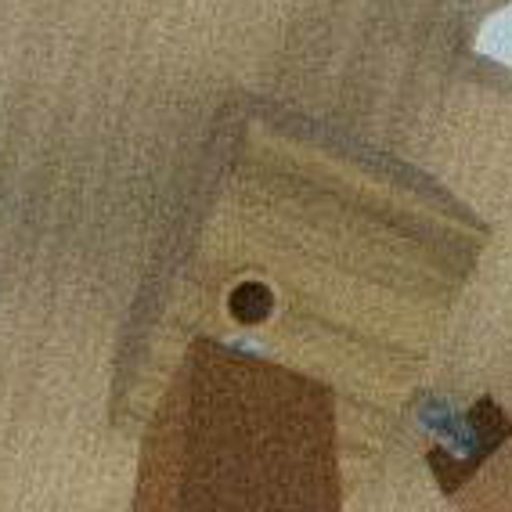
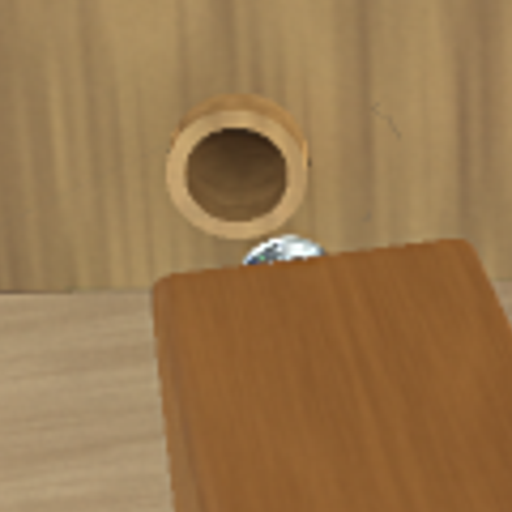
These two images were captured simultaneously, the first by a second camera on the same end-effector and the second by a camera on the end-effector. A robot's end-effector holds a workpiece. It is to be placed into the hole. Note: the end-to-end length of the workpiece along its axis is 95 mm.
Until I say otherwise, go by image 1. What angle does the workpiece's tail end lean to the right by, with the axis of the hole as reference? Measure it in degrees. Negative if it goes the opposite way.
-7

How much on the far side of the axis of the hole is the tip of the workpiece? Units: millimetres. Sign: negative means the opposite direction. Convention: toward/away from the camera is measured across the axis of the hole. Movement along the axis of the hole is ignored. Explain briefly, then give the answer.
Image 1: tip at [237, 354], hole at [251, 303]
Image 2: tip at [286, 280], hole at [236, 175]
Let g be the gap along the axis, d the offset away from image 1's camera, and s the offset to the right in image 1
s ≈ -4.3 mm
In image 1 it looks 7.3 mm out along the axis: 0.34 g + 0.94 d + 0.03 s = 7.3
In image 2 it looks 7.3 mm out along the axis: 0.41 g - 0.69 d - 0.6 s = 7.3
Solving: g = 15.4 mm, d = 2.3 mm
So: 2.3

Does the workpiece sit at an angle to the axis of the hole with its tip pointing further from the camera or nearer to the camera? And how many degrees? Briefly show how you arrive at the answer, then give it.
Tip at [237, 354]
30 mm back along its center line: [233, 467]
If it were straight, that would be at [254, 437]
The difference has a component of 25.7 px further from the camera
At about 6.49 px/mm, that's 25.7 / 6.49 = 4.0 mm
Its tail end leans asin(4.0 / 30) = 8° that way, so its tip points nearer to the camera
So: 8° nearer

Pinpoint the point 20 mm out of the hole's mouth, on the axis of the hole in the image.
[263, 345]

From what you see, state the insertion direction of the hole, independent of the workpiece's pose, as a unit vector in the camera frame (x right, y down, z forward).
[0.01, -0.28, 0.96]

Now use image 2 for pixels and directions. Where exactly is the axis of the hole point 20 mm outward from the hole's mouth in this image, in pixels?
[220, 286]

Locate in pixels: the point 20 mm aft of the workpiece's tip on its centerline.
[328, 413]

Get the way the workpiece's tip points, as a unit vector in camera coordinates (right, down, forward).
[-0.18, -0.31, 0.93]

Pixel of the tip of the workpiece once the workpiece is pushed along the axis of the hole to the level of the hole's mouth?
[293, 195]

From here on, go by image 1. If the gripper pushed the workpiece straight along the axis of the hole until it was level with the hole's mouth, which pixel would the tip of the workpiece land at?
[230, 321]
